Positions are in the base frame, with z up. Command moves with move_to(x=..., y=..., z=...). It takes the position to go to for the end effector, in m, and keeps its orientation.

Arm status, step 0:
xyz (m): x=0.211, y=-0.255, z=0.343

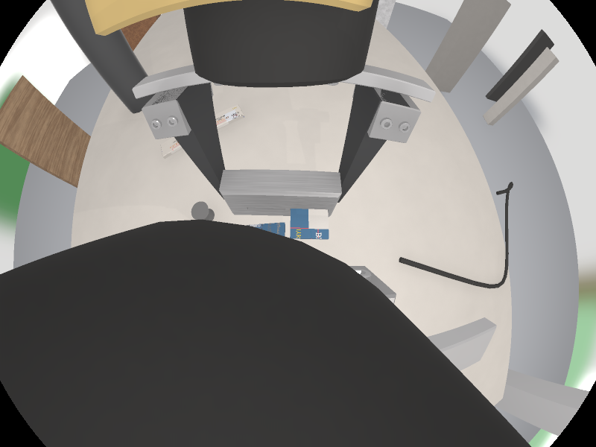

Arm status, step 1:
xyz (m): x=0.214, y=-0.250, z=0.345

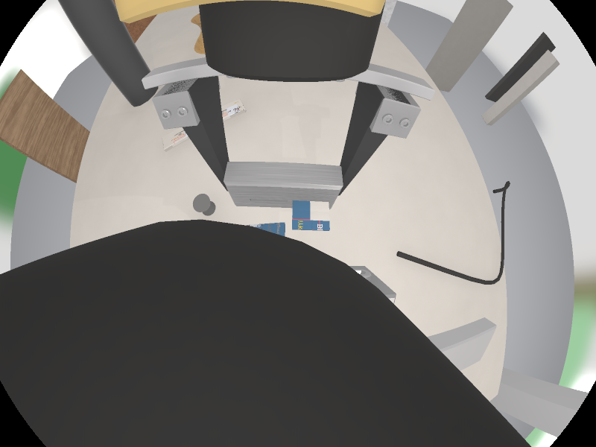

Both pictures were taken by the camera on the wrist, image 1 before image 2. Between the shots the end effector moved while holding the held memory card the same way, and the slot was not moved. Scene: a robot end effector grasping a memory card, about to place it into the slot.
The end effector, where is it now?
x=0.214, y=-0.250, z=0.345
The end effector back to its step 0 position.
move_to(x=0.211, y=-0.255, z=0.343)
